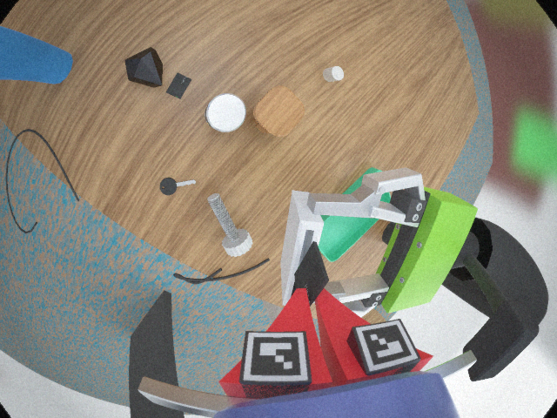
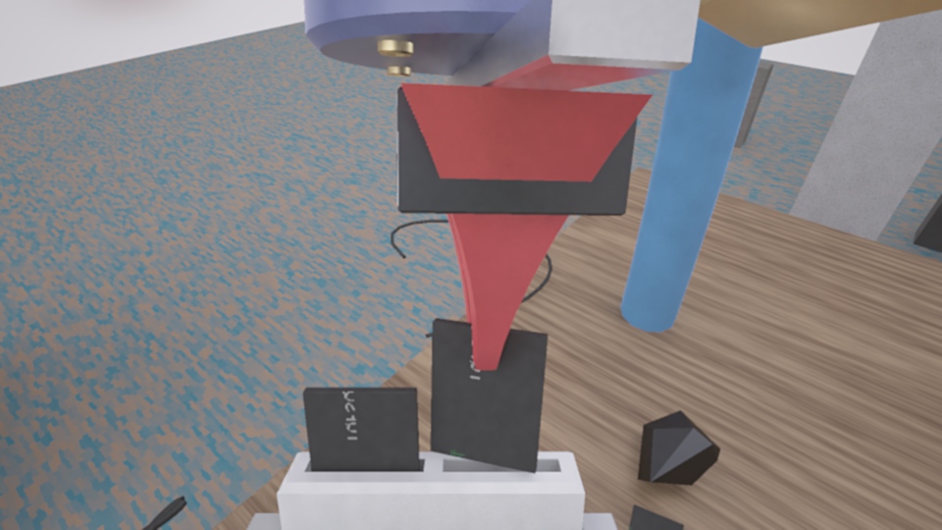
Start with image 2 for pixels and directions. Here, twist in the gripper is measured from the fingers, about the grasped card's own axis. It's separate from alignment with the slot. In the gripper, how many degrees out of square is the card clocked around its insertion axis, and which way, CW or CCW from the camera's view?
23° CW
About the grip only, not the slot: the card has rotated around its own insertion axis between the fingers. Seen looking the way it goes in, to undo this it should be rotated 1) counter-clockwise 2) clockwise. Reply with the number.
1
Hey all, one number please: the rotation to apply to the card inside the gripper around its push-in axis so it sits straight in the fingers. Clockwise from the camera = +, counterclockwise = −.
-23°
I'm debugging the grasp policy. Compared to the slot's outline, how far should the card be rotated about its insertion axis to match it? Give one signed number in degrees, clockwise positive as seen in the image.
-16°
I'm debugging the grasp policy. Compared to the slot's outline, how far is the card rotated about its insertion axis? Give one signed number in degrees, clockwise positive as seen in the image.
16°
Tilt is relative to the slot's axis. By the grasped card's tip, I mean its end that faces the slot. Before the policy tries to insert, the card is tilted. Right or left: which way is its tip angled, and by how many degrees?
Left, 2 degrees
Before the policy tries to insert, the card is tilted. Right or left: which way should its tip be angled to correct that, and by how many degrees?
Right, 2 degrees
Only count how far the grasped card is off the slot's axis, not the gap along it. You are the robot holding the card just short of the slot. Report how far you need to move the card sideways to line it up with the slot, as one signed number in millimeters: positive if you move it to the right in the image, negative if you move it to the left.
+4 mm
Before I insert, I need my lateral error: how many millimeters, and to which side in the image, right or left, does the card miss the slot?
4 mm, left
